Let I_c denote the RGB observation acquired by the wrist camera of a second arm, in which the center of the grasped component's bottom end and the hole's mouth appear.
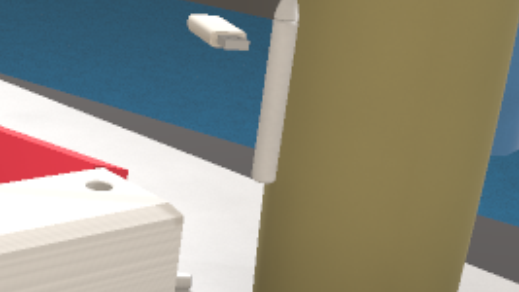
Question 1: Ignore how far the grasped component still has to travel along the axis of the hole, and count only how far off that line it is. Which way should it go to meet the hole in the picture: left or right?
Left

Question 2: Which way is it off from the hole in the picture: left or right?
Right
